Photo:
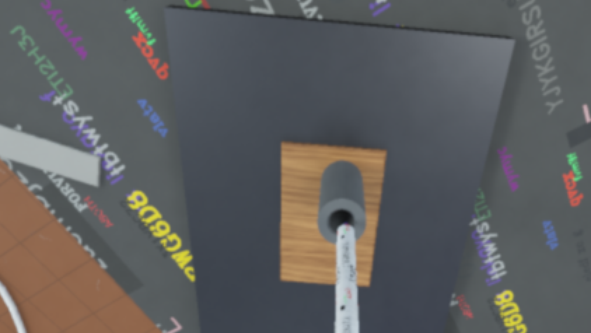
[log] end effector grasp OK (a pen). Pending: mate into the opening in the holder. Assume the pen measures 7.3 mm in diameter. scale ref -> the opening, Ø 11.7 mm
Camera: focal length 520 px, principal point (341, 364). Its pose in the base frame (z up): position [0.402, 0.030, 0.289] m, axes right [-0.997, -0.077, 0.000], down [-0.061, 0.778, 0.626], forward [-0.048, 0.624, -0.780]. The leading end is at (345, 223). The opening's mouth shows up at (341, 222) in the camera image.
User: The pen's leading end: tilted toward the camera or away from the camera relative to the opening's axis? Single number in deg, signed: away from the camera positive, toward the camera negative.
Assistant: 0
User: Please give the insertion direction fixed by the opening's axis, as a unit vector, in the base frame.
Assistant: [0.00, 0.00, -1.00]
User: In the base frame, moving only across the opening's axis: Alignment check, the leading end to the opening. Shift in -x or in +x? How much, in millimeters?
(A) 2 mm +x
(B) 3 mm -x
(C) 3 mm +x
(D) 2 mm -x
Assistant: A
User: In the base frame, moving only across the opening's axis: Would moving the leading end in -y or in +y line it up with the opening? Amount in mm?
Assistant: +y, 1 mm
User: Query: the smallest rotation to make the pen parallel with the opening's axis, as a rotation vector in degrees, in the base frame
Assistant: [0, 0, 0]
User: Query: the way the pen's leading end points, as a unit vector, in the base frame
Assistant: [0.00, 0.00, -1.00]
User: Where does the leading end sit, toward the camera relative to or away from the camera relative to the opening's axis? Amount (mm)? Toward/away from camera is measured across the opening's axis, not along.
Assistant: toward, 1 mm
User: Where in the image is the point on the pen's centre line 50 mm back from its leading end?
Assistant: (346, 279)
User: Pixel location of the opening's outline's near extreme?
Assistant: (341, 210)
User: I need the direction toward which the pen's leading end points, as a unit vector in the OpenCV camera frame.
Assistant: [0.00, -0.63, 0.78]
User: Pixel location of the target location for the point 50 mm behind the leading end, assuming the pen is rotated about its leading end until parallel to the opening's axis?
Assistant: (346, 279)
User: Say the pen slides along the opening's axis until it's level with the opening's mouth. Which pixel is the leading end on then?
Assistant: (345, 220)
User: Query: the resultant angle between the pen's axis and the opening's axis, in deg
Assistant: 0°
